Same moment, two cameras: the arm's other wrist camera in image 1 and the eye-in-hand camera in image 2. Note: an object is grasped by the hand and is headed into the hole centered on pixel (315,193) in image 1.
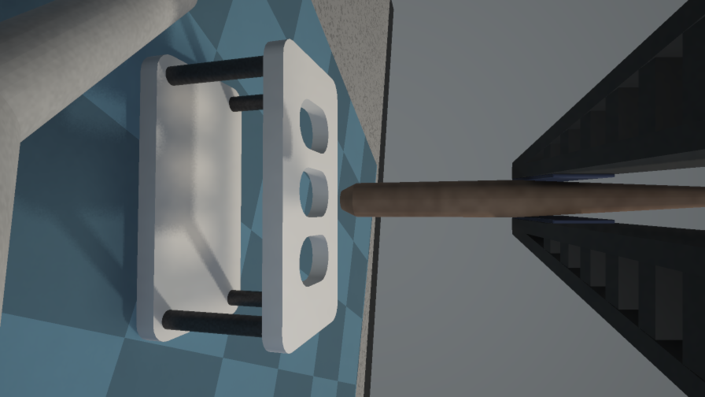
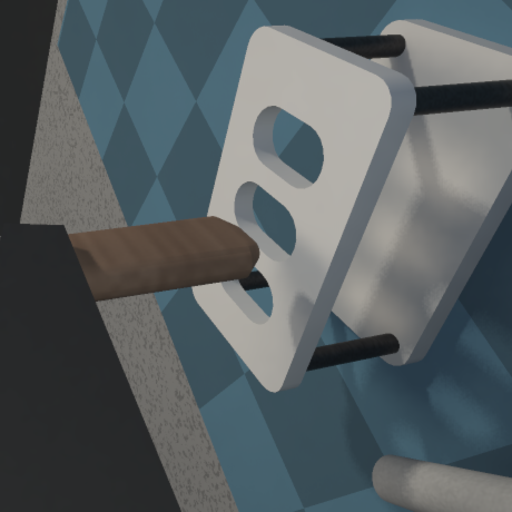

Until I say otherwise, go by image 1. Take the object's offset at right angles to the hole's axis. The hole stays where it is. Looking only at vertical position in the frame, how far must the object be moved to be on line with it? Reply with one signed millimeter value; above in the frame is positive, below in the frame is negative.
+1.9 mm
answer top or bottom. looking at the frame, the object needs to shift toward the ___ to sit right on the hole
top
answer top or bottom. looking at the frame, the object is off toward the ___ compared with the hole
bottom
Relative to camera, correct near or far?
Far
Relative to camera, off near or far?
Near
